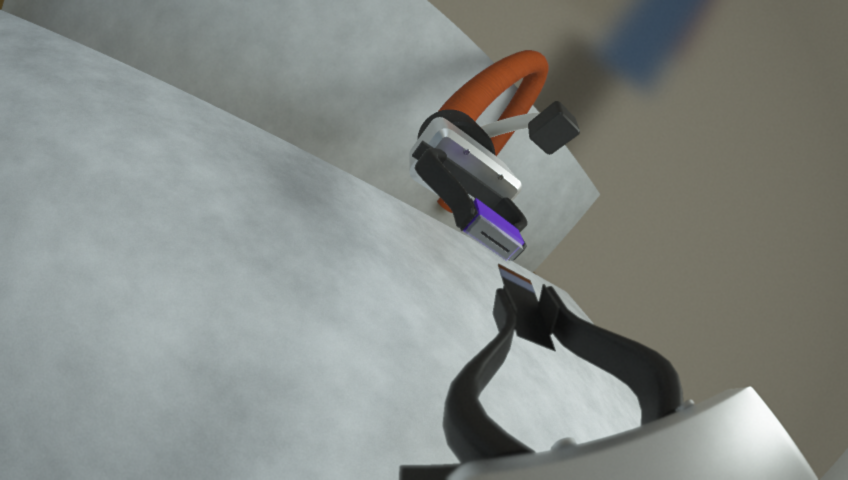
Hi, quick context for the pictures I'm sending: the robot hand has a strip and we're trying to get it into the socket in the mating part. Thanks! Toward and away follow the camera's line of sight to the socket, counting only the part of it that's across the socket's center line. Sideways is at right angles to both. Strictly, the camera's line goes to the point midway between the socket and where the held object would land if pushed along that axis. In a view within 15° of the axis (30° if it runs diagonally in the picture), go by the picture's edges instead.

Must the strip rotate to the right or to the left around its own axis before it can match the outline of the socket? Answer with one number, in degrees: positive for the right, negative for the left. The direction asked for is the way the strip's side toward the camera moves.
6
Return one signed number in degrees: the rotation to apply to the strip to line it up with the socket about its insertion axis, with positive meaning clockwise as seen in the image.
6
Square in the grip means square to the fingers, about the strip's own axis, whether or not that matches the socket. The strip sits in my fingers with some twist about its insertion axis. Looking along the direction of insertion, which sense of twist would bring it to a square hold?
Counterclockwise
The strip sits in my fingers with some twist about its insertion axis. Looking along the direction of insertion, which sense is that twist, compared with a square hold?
Clockwise
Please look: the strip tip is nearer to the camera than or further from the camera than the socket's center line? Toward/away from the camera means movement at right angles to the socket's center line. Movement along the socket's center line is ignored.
Further
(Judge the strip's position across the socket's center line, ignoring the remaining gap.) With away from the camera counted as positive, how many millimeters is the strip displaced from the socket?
2.9 mm
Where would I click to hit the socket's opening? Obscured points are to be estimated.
(495, 242)
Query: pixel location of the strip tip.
(514, 272)
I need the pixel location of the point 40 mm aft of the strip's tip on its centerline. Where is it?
(534, 335)
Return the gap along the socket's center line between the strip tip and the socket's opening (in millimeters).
26.1 mm
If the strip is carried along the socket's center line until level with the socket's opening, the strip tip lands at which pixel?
(504, 244)
